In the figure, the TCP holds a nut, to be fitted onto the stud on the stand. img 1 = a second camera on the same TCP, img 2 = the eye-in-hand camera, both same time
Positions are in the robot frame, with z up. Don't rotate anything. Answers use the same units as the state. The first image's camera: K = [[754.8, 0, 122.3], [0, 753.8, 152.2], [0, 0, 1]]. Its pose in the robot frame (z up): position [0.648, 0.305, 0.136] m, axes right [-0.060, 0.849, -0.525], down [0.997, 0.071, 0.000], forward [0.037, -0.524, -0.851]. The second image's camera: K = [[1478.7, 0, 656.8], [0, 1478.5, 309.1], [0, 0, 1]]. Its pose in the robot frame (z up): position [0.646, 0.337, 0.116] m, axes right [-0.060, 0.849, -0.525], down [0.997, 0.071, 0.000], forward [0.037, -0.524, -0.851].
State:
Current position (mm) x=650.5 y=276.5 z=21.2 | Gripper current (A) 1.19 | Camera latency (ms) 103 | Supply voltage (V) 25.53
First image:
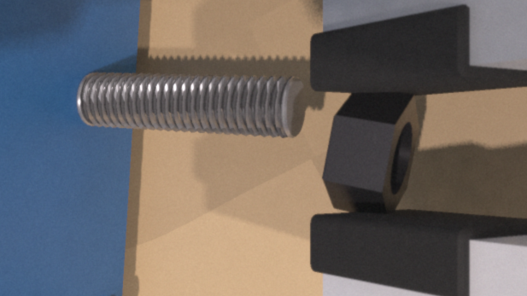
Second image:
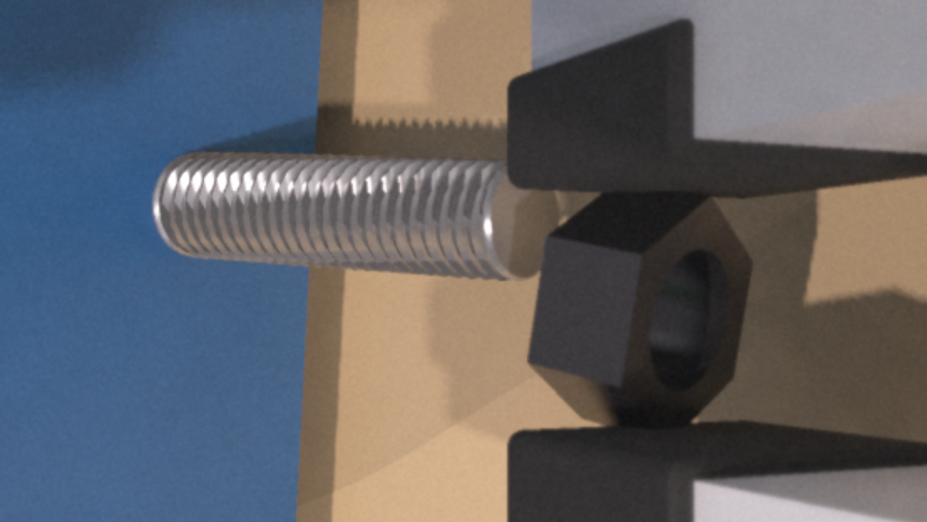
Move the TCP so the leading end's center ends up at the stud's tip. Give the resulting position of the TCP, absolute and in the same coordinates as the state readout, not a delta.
x=644.8 y=268.5 z=20.0
